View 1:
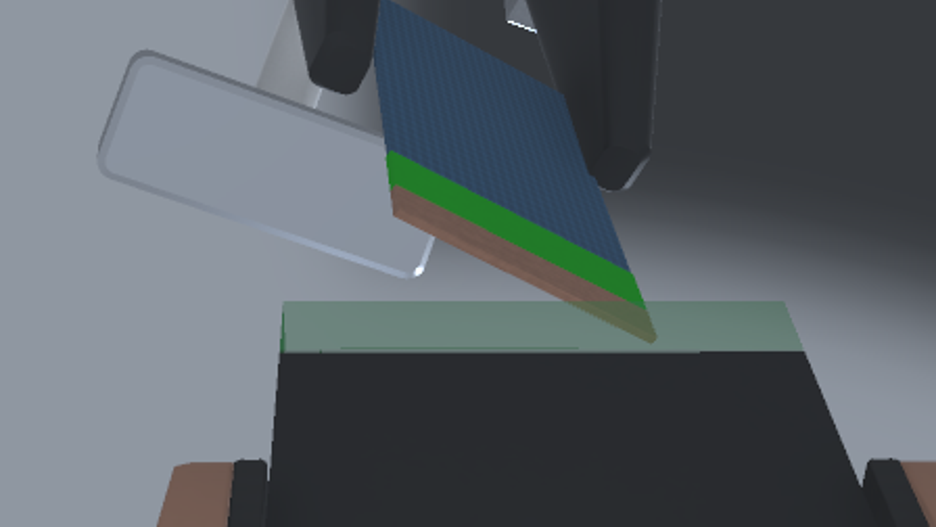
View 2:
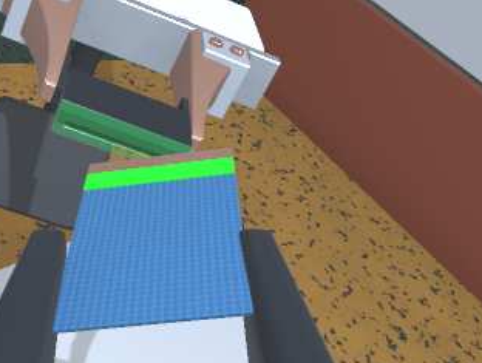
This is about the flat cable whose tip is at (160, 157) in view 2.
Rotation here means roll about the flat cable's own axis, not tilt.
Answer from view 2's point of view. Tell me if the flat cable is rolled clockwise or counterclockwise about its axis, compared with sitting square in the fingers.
Counterclockwise
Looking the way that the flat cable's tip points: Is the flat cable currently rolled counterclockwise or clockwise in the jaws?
Counterclockwise
